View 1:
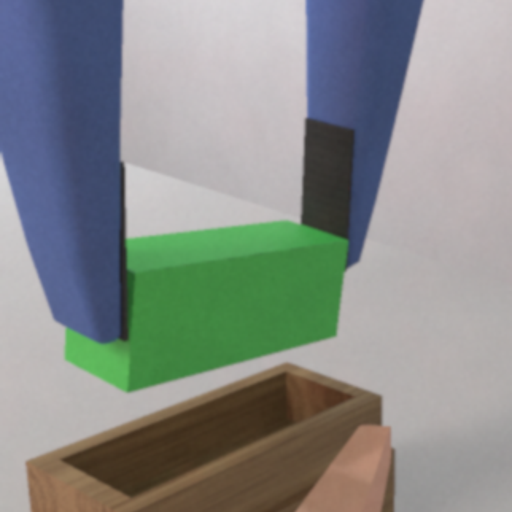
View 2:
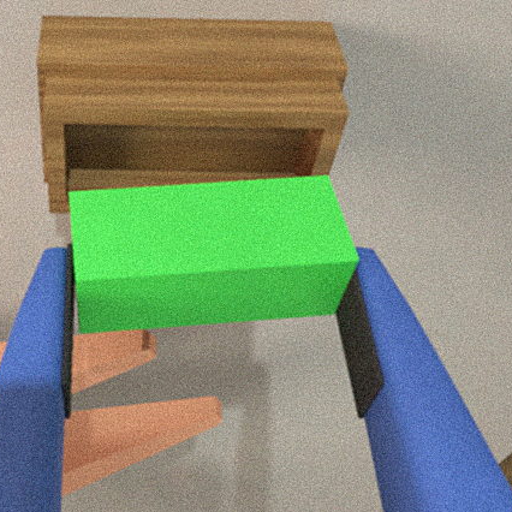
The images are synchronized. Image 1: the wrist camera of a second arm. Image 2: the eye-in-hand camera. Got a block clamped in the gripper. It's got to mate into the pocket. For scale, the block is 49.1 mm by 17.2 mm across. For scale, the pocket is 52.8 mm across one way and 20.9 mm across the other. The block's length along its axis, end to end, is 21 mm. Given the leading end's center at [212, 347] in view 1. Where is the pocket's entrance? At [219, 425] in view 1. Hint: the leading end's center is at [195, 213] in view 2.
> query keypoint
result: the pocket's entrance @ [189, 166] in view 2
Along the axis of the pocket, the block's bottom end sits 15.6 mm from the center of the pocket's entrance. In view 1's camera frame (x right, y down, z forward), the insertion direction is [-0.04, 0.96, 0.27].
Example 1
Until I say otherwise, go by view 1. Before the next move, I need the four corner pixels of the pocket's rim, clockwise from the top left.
[58, 459], [285, 371], [356, 396], [131, 498]
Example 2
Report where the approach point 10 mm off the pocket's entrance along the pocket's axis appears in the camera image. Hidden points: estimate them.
[217, 376]
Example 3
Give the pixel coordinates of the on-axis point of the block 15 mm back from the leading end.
[219, 271]
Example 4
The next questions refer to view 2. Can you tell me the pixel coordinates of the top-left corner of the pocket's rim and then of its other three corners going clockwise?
[63, 123], [325, 128], [302, 204], [66, 200]
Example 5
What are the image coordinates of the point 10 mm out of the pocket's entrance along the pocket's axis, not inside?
[192, 198]
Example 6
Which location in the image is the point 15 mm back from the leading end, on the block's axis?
[208, 274]
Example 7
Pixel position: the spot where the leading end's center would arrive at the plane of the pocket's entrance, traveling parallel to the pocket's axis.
[189, 162]
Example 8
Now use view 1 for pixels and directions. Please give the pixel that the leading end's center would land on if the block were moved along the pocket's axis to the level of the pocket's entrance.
[215, 423]
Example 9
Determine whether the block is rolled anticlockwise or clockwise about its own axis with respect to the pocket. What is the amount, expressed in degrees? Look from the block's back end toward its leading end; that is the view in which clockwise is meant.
1° anticlockwise
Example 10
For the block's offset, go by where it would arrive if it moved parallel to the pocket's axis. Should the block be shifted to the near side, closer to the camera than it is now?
Yes
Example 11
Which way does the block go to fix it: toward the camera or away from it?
Toward the camera, 0.9 mm.
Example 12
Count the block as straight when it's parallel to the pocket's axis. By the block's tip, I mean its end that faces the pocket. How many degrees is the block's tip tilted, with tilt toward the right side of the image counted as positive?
-7°
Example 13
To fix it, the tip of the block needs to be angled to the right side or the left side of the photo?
It needs to be angled to the right side.
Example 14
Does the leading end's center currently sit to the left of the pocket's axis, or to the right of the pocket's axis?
Left
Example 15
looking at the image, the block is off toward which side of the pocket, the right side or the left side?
the left side
